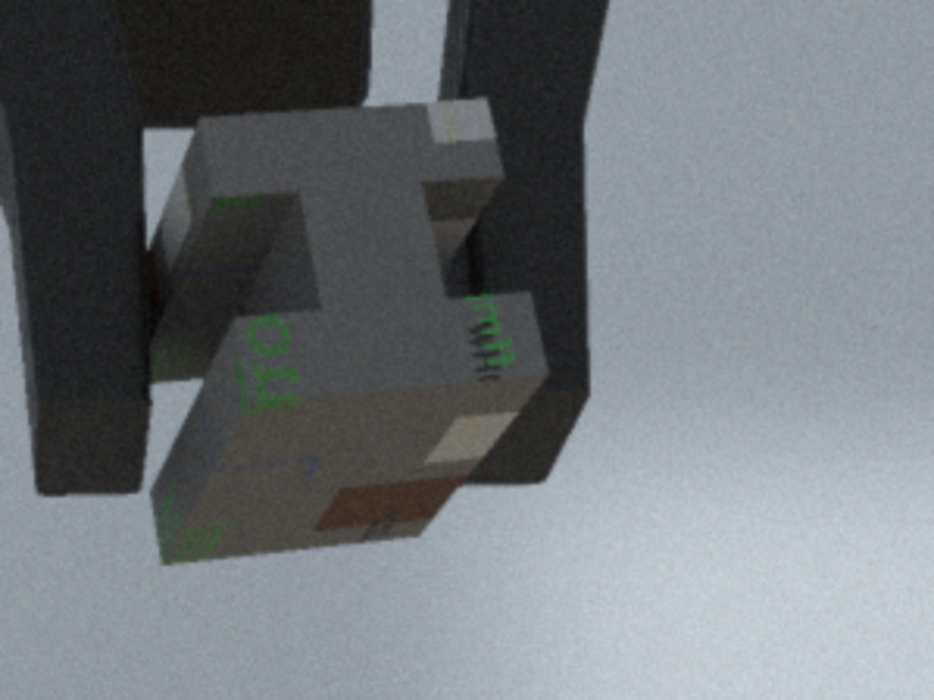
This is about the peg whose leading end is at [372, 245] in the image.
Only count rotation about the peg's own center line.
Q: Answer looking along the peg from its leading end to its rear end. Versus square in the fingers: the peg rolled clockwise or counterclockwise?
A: counterclockwise
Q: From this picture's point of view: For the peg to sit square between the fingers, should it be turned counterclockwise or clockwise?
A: clockwise
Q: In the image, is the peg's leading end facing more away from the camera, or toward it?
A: toward
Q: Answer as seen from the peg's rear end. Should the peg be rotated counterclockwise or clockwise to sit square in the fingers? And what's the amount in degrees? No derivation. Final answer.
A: counterclockwise, 7°
